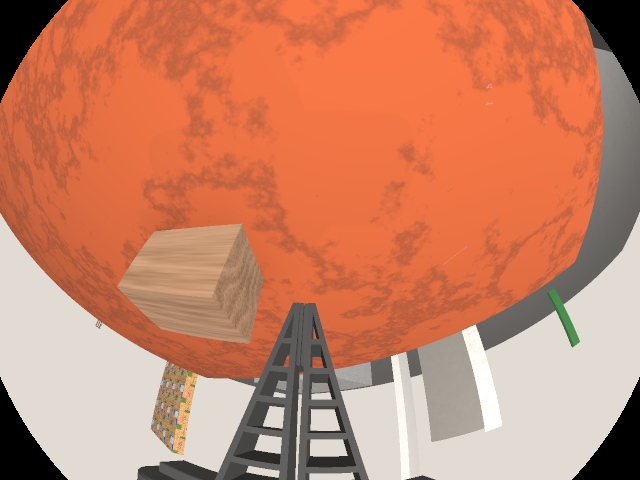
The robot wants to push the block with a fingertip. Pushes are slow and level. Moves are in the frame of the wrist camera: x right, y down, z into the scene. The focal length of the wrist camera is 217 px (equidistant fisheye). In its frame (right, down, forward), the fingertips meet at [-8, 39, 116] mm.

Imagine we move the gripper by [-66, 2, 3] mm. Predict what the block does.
It slides along with almost no turn.

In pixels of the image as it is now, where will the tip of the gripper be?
[203, 304]

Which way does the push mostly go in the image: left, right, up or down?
left

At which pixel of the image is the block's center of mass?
[193, 284]

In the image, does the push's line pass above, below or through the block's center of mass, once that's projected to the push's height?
Through it

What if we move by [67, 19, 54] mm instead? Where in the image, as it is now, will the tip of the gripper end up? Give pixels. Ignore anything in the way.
[389, 309]

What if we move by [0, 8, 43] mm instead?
[309, 302]

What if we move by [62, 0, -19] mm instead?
[425, 316]
